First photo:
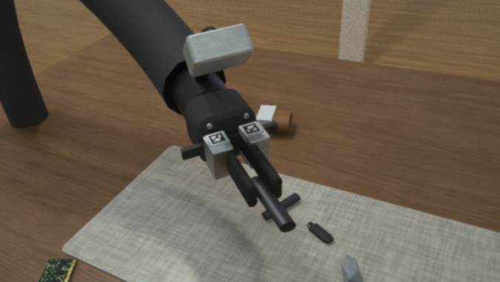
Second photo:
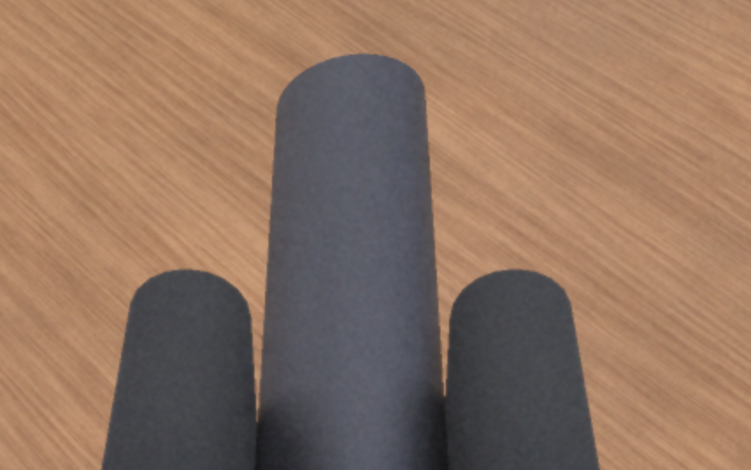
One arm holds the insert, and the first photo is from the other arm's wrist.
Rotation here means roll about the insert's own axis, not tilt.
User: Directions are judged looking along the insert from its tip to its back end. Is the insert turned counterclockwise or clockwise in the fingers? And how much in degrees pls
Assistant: 18 deg clockwise
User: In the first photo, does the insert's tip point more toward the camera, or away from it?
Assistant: toward
